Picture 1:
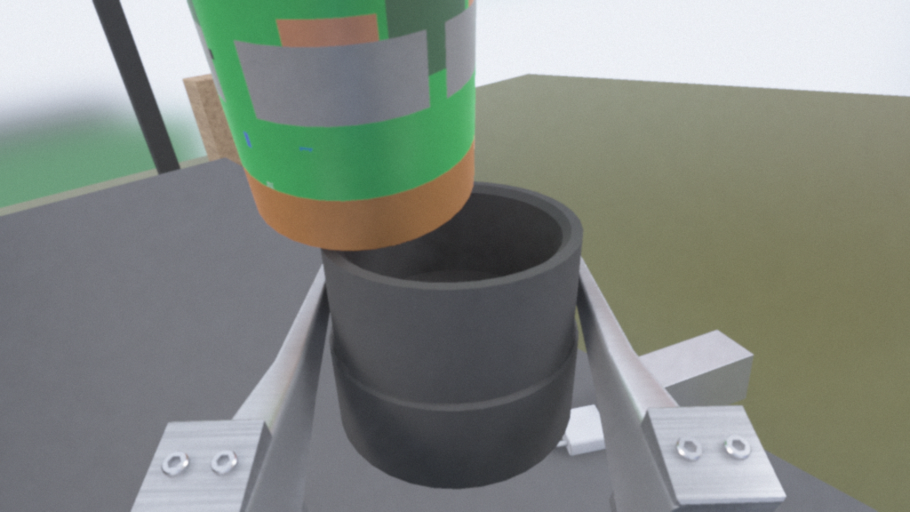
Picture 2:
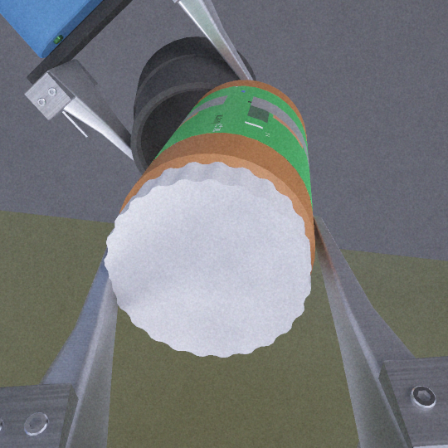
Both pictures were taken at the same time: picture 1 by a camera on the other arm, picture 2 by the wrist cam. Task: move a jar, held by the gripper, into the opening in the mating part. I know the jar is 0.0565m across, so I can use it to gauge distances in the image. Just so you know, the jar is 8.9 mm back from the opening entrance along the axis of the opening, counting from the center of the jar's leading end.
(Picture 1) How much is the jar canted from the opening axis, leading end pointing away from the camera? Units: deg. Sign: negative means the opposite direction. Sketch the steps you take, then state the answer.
If it were straight, the jar would be seen about 71° from end-on
It's seen about 55° from end-on
Its tail end leans 71 - 55 = 16° nearer to the camera, so its leading end points further from the camera
Answer: +16
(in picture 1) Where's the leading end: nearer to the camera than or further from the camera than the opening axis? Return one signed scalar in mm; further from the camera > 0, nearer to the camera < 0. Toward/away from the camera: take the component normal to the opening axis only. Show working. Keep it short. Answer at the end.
Picture 1: leading end at (367, 183), opening at (451, 223)
Picture 2: leading end at (245, 140), opening at (199, 147)
Let g be the gap along the axis, d the offset away from picture 1's camera, and s the offset to the right in picture 1
s ≈ -21.2 mm
In picture 1 it looks 11.1 mm out along the axis: 0.92 g + 0.4 d + 0.03 s = 11.1
In picture 2 it looks 21.6 mm across the axis (right is positive): 0.7 d - 0.72 s = 21.6
Solving: g = 8.8 mm, d = 9.1 mm
Answer: +9.1
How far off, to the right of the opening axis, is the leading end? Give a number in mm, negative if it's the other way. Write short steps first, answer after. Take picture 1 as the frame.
Leading end at (367, 183), opening at (451, 223)
Gap along the axis ≈ 8.9 mm
Pushed straight in, it lands at (370, 214)
Its miss has a component of 79.8 px to the left
Scale that way ≈ 3.76 px/mm
Offset = 79.8 / 3.76 = 21.2 mm
Answer: -21.2
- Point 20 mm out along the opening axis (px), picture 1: (448, 147)
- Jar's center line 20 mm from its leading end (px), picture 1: (356, 114)
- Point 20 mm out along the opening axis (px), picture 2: (200, 169)
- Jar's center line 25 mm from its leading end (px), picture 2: (240, 157)
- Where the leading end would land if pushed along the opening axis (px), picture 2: (243, 131)
